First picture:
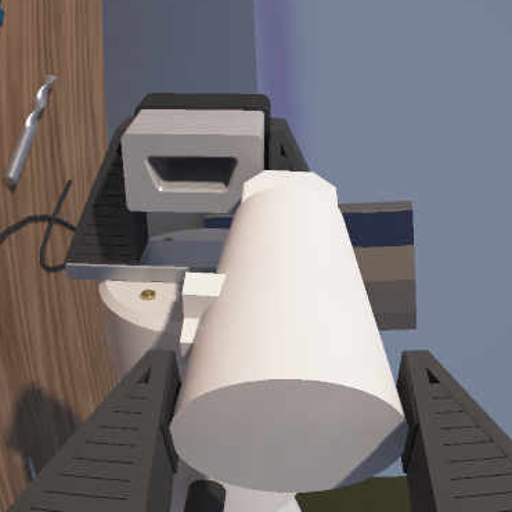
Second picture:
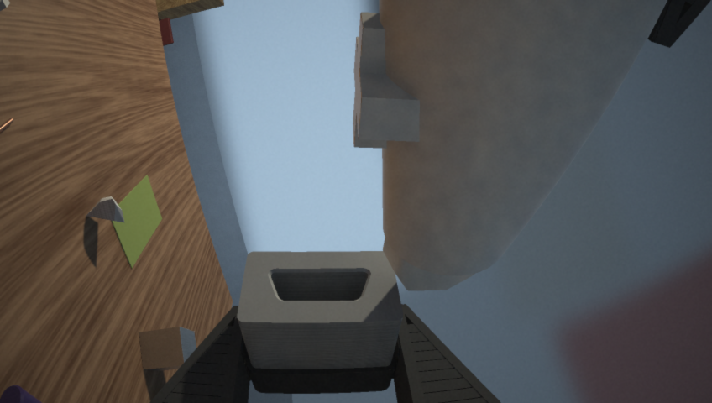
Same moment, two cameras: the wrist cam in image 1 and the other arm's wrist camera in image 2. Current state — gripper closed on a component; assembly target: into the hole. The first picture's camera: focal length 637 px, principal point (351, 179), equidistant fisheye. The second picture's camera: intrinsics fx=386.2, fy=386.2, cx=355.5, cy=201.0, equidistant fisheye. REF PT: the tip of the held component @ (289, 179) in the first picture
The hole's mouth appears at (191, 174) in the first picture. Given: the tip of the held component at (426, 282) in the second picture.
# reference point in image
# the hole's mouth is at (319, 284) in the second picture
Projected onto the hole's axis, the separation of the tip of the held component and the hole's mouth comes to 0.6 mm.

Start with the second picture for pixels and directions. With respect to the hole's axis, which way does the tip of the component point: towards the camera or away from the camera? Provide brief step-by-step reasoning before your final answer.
Tip at (426, 282)
50 mm back along its center line: (482, 123)
If it were straight, that would be at (469, 101)
The difference has a component of 19.0 px towards the camera
At about 2.28 px/mm, that's 19.0 / 2.28 = 8.3 mm
Its back end leans asin(8.3 / 50) = 10° that way, so its tip points away from the camera
Answer: away
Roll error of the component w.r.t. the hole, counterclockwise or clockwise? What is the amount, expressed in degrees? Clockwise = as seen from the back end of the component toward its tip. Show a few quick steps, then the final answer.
Across its tip, its midline runs from (400, 282) to (452, 281)
Matched to the hole, that would run from (400, 283) to (452, 280)
So it's rolled about 2° clockwise
Answer: clockwise, 2°
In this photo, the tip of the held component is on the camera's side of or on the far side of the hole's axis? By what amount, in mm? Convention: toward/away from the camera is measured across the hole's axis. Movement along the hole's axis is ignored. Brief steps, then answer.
The second picture: tip at (426, 282), hole at (319, 284)
The first picture: tip at (289, 179), hole at (191, 174)
Let g be the gap along the axis, d the offset away from the second picture's camera, and s the offset to the right in the second picture
s ≈ 27.4 mm
In the second picture it looks -0.2 mm out along the axis: 0.65 g + 0.74 d - 0.16 s = -0.2
In the first picture it looks -7.8 mm out along the axis: 0.41 g - 0.9 d - 0.12 s = -7.8
Solving: g = 0.5 mm, d = 5.2 mm
Answer: far side, 5.2 mm
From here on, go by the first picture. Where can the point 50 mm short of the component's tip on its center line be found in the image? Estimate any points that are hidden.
(288, 301)
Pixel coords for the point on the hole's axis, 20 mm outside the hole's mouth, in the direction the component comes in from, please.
(181, 204)
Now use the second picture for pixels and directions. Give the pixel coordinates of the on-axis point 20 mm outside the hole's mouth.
(319, 225)
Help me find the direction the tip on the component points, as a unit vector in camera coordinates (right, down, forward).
[-0.06, 0.69, 0.72]
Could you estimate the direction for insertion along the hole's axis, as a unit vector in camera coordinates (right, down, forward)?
[-0.06, 0.80, 0.60]
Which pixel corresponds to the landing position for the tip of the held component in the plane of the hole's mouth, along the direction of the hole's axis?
(426, 283)
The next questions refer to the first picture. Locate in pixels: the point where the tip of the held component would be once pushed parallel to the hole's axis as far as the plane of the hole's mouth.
(289, 178)
